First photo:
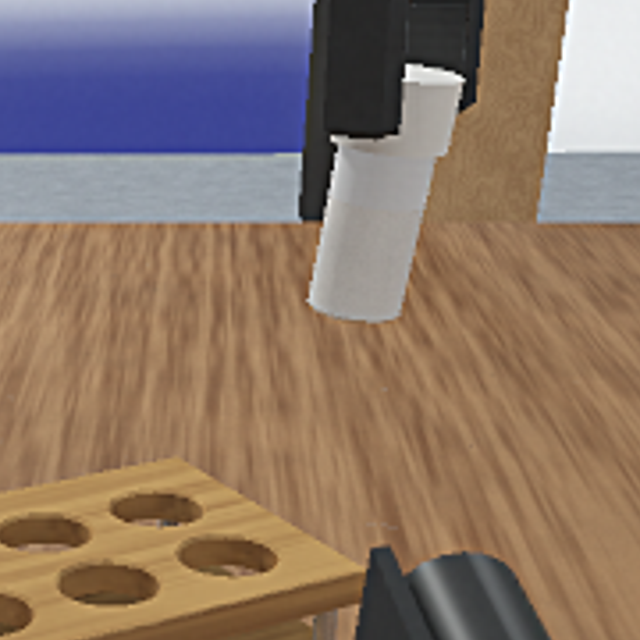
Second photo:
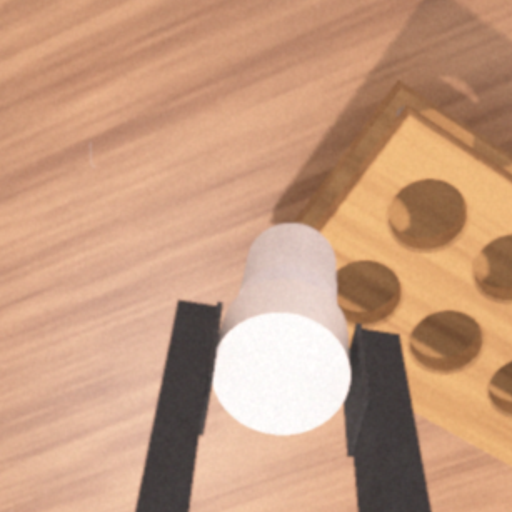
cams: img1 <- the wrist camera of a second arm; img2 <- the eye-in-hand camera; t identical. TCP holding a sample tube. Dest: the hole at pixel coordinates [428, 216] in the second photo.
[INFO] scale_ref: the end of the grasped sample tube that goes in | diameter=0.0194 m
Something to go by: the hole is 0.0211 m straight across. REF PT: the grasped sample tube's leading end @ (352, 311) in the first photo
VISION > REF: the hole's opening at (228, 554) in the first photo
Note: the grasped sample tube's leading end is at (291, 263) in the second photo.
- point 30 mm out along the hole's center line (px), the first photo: (236, 421)
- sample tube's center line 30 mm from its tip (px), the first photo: (383, 168)
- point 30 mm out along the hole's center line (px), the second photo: (443, 271)
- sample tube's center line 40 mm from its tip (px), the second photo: (283, 351)
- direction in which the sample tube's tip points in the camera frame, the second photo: [0.05, -0.38, 0.93]
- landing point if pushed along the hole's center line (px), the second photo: (293, 180)
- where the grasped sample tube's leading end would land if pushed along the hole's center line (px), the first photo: (334, 505)
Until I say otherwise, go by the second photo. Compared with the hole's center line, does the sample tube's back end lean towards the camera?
yes
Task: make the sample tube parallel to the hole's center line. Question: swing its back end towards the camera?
no
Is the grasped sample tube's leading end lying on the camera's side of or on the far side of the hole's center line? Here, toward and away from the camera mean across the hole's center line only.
camera's side
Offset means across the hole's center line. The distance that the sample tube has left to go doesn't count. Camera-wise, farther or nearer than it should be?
Nearer
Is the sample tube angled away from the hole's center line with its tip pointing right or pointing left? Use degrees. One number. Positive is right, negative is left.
+1
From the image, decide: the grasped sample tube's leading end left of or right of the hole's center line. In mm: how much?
left, 34 mm
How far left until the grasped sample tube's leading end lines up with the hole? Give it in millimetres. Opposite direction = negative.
-34
